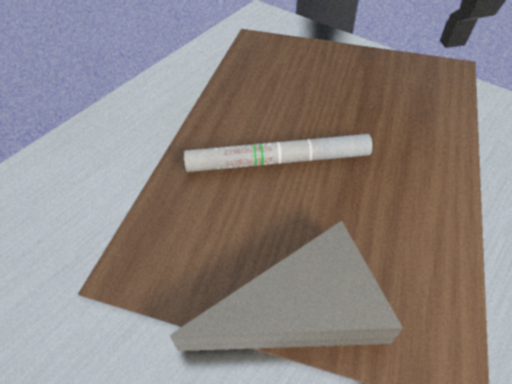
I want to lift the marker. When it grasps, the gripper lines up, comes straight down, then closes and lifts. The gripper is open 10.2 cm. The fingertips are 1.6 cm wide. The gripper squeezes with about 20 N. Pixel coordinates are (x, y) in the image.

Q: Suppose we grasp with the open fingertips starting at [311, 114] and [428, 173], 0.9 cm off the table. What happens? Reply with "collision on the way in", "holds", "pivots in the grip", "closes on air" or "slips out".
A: slips out
